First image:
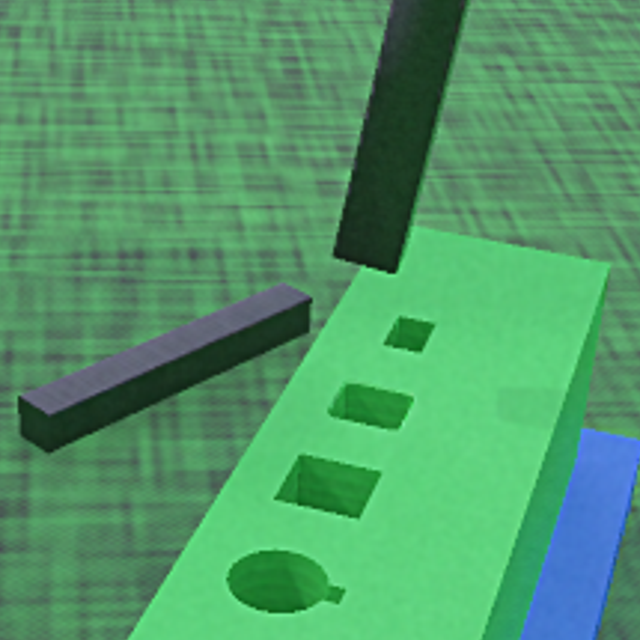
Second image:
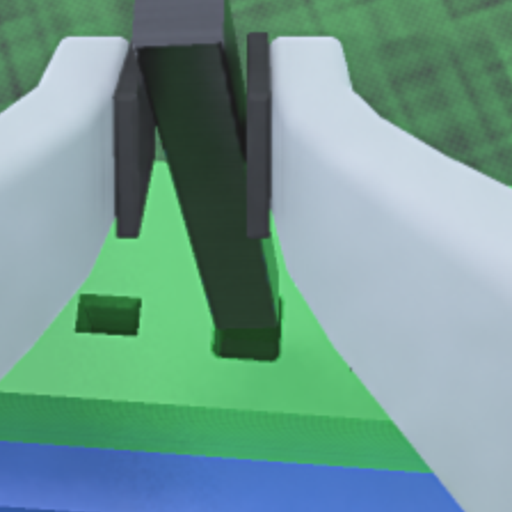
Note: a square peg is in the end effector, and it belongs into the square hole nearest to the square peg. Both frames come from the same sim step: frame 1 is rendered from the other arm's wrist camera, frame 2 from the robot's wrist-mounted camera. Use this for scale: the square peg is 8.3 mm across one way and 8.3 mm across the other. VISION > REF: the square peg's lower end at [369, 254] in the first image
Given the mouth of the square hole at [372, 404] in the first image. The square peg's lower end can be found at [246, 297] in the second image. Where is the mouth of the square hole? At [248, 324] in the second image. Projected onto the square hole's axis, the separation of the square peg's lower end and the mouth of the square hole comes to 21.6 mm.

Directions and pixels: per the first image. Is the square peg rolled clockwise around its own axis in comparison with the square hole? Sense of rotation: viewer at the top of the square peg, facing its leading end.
No
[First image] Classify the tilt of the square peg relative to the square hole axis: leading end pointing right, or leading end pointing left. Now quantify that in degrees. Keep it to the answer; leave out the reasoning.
Left, 7.8°
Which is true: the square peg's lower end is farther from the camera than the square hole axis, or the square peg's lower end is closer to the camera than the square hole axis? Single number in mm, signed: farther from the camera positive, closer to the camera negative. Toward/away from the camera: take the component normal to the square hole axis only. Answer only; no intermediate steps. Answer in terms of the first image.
1
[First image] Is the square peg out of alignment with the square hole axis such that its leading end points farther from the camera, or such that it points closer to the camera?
Closer
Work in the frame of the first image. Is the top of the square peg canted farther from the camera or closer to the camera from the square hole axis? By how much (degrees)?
Farther, 4.2°
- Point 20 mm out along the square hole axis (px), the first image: [385, 269]
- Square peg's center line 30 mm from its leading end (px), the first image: [426, 23]
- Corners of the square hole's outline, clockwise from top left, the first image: [347, 379], [416, 394], [398, 430], [327, 414]
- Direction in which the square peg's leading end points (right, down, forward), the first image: [-0.21, 0.87, 0.45]
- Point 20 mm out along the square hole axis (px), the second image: [247, 283]
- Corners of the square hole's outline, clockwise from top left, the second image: [217, 289], [283, 294], [279, 361], [212, 356]
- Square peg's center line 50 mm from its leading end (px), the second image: [199, 93]
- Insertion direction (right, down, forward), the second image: [0.00, 0.50, 0.86]
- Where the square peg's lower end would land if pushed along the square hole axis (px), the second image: [246, 340]
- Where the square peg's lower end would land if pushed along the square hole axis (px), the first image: [355, 400]
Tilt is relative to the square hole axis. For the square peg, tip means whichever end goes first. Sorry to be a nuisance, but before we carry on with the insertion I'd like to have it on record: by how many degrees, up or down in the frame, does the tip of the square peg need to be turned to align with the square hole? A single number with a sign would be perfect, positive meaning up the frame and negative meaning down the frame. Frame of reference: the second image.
+7.1°
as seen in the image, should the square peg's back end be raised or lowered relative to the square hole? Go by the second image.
it should be lowered.
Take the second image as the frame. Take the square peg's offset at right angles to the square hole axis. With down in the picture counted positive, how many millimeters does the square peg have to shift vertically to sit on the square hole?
-2 mm
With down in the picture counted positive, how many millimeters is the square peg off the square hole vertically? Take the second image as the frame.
2 mm
